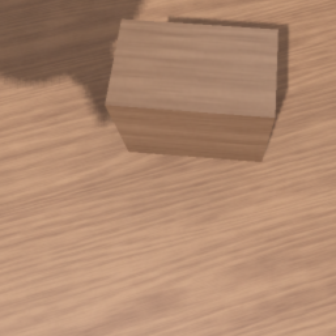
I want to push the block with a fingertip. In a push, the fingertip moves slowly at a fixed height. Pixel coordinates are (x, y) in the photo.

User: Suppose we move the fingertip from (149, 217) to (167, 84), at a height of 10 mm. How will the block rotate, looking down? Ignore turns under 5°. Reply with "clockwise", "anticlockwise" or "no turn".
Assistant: clockwise
